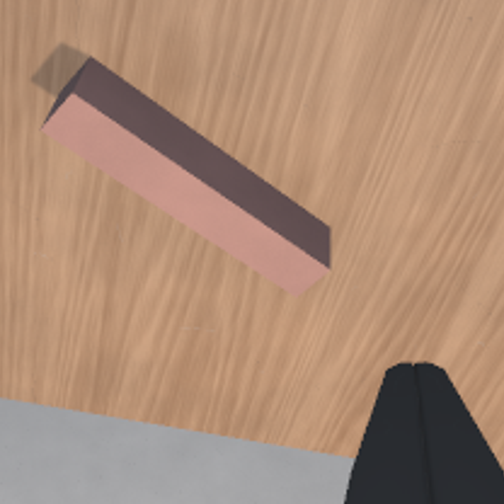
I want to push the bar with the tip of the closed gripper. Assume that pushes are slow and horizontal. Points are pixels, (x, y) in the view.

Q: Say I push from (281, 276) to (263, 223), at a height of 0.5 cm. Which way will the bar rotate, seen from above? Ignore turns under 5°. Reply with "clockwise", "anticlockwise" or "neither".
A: anticlockwise
